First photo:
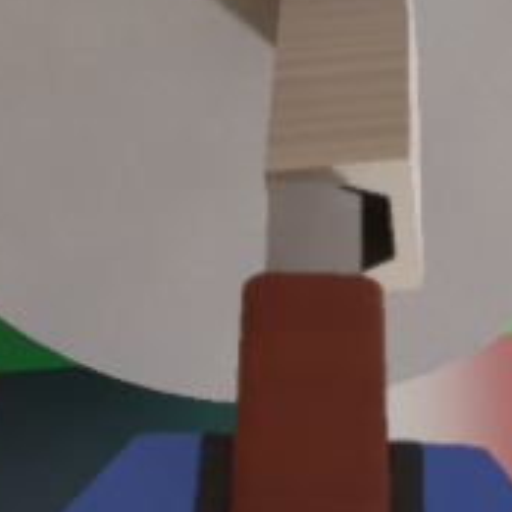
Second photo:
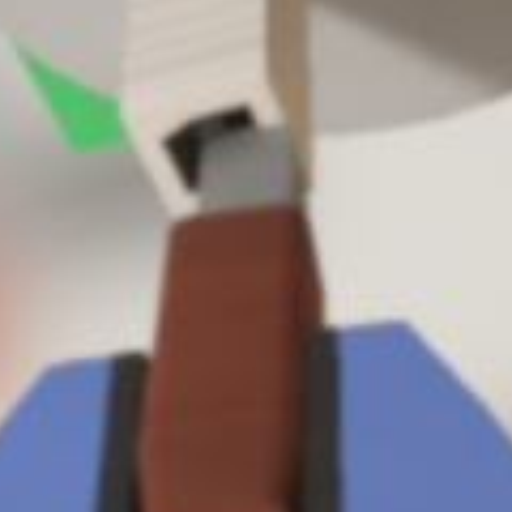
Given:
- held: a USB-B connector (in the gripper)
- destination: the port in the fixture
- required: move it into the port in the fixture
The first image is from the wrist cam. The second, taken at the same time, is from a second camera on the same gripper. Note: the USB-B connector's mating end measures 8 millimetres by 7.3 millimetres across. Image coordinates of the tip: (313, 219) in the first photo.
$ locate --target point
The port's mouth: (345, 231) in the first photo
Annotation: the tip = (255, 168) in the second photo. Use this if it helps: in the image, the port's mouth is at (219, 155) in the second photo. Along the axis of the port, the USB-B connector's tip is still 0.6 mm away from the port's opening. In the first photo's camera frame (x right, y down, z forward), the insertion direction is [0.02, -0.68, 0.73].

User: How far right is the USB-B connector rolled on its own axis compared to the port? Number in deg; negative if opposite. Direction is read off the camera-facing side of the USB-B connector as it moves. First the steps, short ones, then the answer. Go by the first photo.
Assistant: Across its tip, its midline runs from (268, 218) to (358, 220)
Matched to the port, that would run from (268, 223) to (357, 215)
So it's rolled about 9° right
=> 9

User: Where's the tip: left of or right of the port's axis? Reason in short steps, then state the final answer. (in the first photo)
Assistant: Tip at (313, 219), port at (345, 231)
Gap along the axis ≈ 0.6 mm
Pushed straight in, it lands at (313, 215)
Its miss has a component of 32.5 px left
Scale that way ≈ 12.22 px/mm
Offset = 32.5 / 12.22 = 2.7 mm
=> left

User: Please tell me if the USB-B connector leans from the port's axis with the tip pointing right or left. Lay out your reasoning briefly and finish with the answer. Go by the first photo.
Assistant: Tip at (313, 219)
30 mm back along its center line: (309, 500)
If it were straight, that would be at (298, 464)
The difference has a component of 12.1 px right
At about 14.44 px/mm, that's 12.1 / 14.44 = 0.8 mm
Its rear end leans asin(0.8 / 30) = 2° that way, so its tip points left
=> left

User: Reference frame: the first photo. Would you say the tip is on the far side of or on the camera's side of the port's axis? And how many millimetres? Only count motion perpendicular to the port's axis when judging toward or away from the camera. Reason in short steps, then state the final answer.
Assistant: The first photo: tip at (313, 219), port at (345, 231)
The second photo: tip at (255, 168), port at (219, 155)
Let g be the gap along the axis, d the offset away from the first photo's camera, and s the offset to the right in the first photo
s ≈ -2.7 mm
In the first photo it looks -0.9 mm out along the axis: 0.55 g + 0.83 d + 0.01 s = -0.9
In the second photo it looks 1.0 mm out along the axis: 0.66 g - 0.74 d + 0.16 s = 1.0
Solving: g = 0.6 mm, d = -1.4 mm
=> 1.4 mm to the camera's side

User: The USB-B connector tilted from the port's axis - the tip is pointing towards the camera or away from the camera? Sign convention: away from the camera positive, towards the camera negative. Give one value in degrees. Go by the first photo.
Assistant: -7

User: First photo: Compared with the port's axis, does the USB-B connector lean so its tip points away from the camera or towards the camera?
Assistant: towards
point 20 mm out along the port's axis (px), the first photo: (340, 384)
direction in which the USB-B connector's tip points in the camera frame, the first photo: [0.00, -0.76, 0.64]
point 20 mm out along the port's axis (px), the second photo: (216, 340)
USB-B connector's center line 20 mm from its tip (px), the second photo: (242, 332)
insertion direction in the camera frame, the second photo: [0.00, -0.76, 0.65]
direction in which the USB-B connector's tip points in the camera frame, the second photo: [0.05, -0.69, 0.72]
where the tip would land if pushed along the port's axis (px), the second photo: (255, 163)
